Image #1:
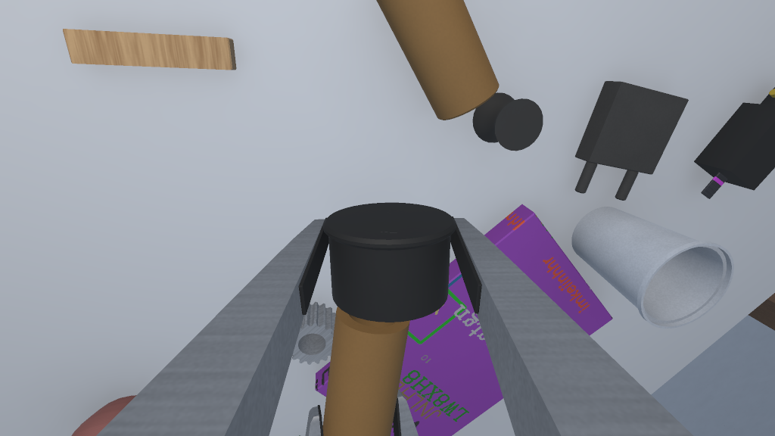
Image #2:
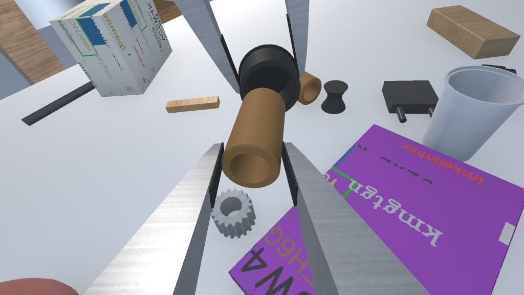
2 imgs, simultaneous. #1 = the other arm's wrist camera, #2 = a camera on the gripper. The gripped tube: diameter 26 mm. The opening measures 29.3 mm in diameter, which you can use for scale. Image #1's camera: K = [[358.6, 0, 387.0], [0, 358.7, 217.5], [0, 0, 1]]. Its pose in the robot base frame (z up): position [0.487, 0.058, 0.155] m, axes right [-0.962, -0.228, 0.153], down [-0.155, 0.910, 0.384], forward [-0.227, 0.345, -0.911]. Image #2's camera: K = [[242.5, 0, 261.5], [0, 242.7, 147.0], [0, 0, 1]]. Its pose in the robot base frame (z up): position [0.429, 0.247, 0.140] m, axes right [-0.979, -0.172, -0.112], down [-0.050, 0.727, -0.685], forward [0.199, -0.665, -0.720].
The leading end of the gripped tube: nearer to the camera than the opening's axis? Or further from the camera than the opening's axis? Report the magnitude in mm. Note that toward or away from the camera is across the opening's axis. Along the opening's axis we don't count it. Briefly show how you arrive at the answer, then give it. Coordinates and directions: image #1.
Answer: Image #1: tip at (373, 313), opening at (390, 289)
Image #2: tip at (263, 108), opening at (270, 90)
Let g be the gap along the axis, d the offset away from image #1's camera, and s the offset to the right in image #1
s ≈ -5.7 mm
In image #1 it looks 8.0 mm out along the axis: 0.88 g - 0.47 d - 0.01 s = 8.0
In image #2 it looks 9.4 mm out along the axis: 0.46 g + 0.89 d - 0.09 s = 9.4
Solving: g = 11.3 mm, d = 4.2 mm
So: Further, 4.2 mm
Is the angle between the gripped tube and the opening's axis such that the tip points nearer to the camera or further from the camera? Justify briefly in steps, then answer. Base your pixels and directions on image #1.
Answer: Tip at (373, 313)
50 mm back along its center line: (356, 431)
If it were straight, that would be at (376, 426)
The difference has a component of 5.9 px nearer to the camera
At about 2.21 px/mm, that's 5.9 / 2.21 = 2.7 mm
Its rear end leans asin(2.7 / 50) = 3° that way, so its tip points further from the camera
So: Further
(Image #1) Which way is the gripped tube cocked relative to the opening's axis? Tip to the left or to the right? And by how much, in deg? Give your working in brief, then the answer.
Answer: Tip at (373, 313)
50 mm back along its center line: (356, 431)
If it were straight, that would be at (376, 426)
The difference has a component of 19.3 px to the left
At about 2.59 px/mm, that's 19.3 / 2.59 = 7.5 mm
Its rear end leans asin(7.5 / 50) = 9° that way, so its tip points to the right
So: Right, 9°
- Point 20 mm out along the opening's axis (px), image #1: (390, 341)
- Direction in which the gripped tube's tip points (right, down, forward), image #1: [0.14, -0.96, -0.23]
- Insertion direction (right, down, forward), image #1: [-0.01, -0.96, -0.29]
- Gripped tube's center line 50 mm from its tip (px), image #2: (250, 165)
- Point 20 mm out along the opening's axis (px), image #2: (272, 107)
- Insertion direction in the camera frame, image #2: [-0.04, -0.64, 0.76]
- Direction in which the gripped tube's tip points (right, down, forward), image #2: [0.12, -0.63, 0.77]
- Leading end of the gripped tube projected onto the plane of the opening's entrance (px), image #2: (262, 98)
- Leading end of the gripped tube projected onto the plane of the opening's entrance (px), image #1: (372, 284)
